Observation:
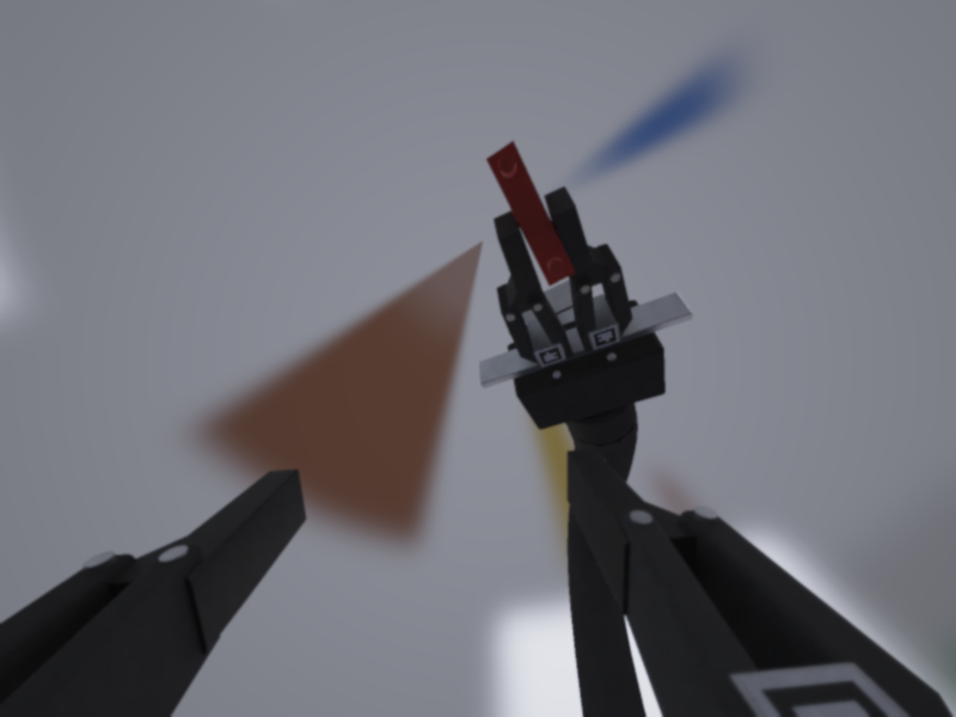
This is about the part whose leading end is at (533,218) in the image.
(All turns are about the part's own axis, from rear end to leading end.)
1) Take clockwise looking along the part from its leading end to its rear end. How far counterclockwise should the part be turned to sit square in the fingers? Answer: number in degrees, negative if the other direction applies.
-7
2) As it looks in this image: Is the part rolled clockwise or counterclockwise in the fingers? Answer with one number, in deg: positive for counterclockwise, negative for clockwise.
7
